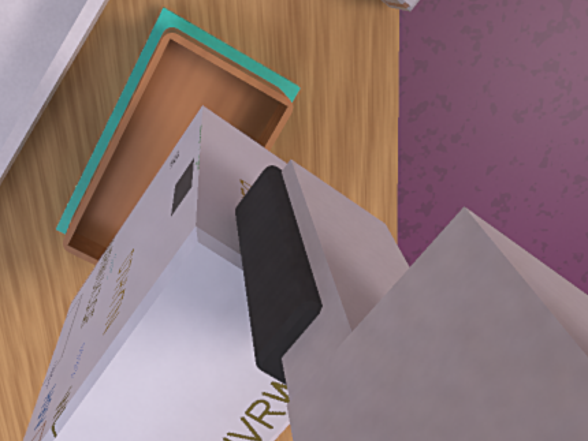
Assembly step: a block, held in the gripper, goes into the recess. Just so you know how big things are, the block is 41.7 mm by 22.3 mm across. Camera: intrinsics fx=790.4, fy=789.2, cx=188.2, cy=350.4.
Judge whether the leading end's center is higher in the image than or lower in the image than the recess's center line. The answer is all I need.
Lower

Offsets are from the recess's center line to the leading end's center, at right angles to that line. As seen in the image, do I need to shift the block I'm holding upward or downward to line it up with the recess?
upward
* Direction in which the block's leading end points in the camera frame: [0.03, -0.50, 0.86]
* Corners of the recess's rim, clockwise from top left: (170,38), (288,106), (176,299), (67,245)

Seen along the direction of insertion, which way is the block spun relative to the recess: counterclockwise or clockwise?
It's spun clockwise.

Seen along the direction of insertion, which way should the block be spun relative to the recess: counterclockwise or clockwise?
It should be spun counterclockwise.
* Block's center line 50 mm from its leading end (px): (175,407)
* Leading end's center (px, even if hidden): (188,243)

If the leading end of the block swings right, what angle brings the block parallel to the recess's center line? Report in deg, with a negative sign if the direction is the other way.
-3
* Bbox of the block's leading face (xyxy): [79, 112, 307, 354]

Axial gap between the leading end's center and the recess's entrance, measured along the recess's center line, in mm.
Can't tell exactly from nearly end-on: about 14 to 31 mm. A look from the side would help.

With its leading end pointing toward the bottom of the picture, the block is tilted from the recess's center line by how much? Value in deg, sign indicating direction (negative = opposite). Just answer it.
-4
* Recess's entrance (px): (173,178)
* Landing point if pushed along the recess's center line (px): (186,206)
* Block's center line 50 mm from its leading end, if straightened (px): (196,380)
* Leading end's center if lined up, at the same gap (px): (174,212)
